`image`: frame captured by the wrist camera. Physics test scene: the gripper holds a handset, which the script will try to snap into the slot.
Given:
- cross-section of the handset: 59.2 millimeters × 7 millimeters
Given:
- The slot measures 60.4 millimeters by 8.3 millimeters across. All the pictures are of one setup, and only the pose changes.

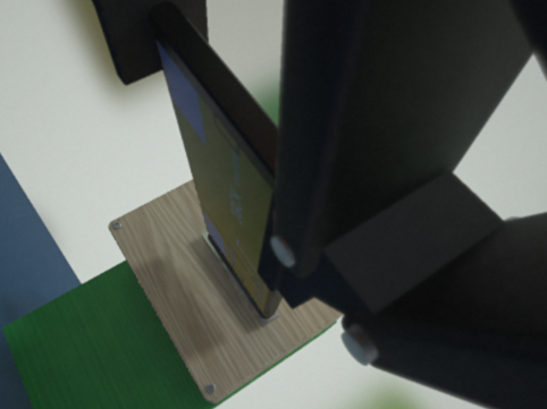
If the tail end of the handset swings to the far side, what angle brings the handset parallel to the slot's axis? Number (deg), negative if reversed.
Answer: 5.2
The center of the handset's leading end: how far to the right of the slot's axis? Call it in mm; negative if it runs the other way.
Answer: 0.3
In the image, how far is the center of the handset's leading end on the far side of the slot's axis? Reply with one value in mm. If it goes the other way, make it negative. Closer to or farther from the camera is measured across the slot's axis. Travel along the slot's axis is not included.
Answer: -2.7
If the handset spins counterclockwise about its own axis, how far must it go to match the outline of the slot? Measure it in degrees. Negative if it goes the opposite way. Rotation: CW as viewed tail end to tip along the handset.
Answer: 0.0
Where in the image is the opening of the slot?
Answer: (239, 272)
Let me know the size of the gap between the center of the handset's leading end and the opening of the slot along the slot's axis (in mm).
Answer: 13.9 mm

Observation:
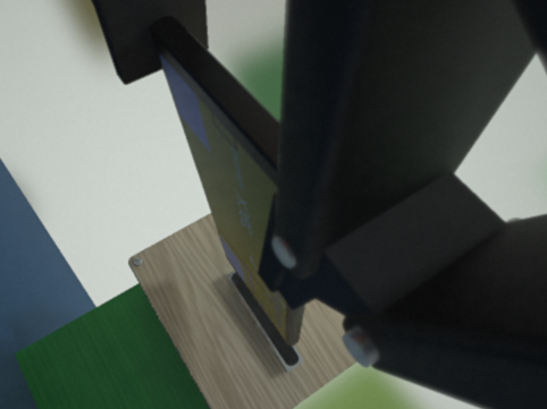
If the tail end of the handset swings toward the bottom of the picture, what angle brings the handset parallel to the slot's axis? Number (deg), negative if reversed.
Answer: 6.7
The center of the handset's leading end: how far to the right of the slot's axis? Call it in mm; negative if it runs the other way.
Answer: -5.0
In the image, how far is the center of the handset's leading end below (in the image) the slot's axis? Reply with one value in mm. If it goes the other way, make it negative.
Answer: -7.4
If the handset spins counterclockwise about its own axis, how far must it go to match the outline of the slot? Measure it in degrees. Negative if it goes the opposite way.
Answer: 0.0
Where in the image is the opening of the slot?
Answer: (264, 316)
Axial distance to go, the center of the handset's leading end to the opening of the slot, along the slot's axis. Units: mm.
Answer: Hard to tell from nearly end-on: probably 17 to 39 mm. A side view would help.

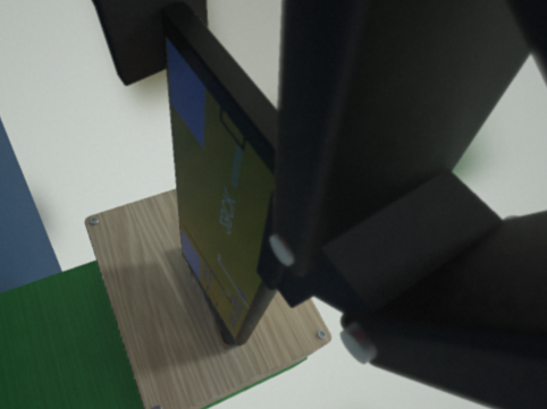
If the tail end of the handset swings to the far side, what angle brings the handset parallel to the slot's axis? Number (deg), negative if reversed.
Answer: 0.1
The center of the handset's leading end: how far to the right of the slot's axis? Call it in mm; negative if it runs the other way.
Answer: 1.7
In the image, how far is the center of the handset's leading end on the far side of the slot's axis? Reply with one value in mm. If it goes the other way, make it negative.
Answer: -3.6
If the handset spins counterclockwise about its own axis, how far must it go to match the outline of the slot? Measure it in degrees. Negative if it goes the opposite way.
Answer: -7.2
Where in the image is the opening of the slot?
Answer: (210, 291)
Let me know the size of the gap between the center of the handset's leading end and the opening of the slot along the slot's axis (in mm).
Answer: 7.0 mm

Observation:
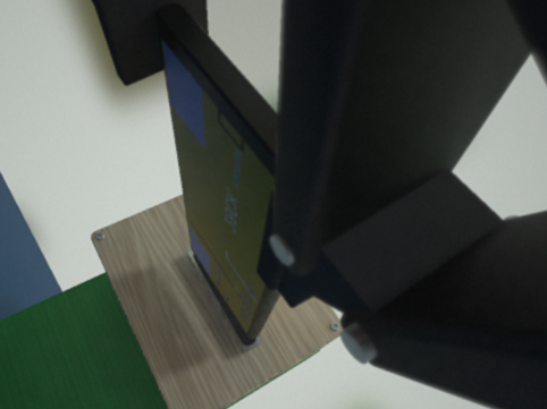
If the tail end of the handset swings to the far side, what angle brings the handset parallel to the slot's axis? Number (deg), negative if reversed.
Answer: 1.8
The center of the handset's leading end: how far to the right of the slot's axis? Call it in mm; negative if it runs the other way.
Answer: -0.1
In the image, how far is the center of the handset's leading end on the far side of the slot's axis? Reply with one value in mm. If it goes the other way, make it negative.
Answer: -0.2
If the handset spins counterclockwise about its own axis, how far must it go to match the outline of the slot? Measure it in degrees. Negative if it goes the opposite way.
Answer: -3.0
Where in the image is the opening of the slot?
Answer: (223, 294)
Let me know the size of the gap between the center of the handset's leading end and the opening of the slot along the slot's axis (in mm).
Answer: 11.0 mm

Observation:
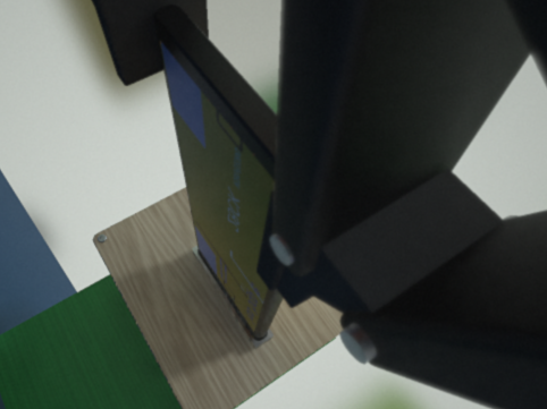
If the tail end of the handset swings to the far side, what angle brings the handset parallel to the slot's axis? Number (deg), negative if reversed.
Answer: 0.0
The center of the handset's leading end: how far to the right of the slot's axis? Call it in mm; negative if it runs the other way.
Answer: 0.0
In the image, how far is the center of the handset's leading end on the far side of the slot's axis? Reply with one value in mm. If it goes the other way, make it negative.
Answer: 0.0
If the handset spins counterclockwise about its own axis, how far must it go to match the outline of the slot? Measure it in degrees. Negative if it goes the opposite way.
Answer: 0.0
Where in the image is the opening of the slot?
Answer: (230, 289)
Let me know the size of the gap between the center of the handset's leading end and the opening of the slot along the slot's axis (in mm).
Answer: 4.5 mm

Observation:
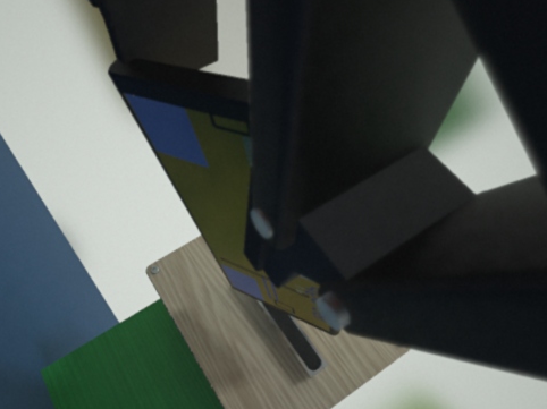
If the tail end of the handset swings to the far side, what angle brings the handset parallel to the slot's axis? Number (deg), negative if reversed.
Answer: -0.6
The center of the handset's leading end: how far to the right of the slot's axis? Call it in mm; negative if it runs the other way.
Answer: -2.2
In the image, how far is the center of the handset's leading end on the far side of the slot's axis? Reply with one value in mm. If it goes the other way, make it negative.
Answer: 2.0
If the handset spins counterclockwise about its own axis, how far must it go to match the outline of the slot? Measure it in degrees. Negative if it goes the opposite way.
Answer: -27.5
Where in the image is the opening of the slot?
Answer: (282, 319)
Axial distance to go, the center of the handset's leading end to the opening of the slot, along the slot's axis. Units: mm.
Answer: Hard to tell from nearly end-on: probably 13 to 34 mm. A side view would help.

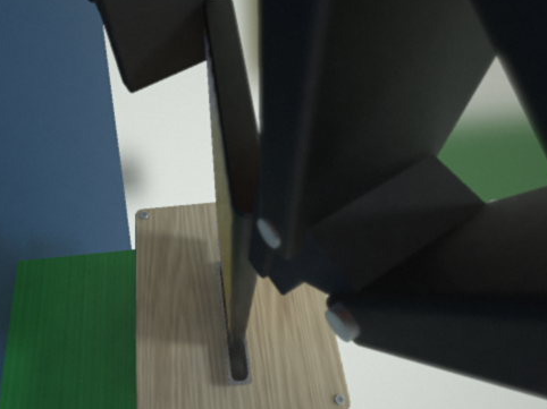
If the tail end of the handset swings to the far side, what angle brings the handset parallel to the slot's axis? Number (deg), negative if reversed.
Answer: 0.0
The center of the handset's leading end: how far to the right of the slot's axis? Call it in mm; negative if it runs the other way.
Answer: -1.7
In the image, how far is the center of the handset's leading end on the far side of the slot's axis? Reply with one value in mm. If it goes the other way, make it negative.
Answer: 15.6
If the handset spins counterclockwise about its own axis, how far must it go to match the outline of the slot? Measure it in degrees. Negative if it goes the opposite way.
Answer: -0.6
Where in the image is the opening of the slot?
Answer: (233, 318)
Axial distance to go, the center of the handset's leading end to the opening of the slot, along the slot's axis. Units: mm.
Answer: Hard to tell from nearly end-on: probably 0 to 16 mm. A side view would help.

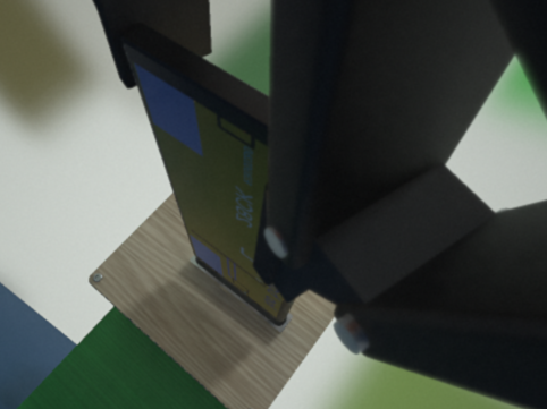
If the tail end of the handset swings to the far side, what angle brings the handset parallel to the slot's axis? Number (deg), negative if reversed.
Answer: 0.0
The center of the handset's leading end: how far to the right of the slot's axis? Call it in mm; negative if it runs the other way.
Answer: -0.3
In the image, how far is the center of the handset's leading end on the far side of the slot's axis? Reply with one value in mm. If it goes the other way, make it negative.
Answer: -0.1
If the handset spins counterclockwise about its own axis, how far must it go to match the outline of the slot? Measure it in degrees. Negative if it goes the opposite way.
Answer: 0.0
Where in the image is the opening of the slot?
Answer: (239, 287)
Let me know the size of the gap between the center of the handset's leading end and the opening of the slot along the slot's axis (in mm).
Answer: 8.8 mm
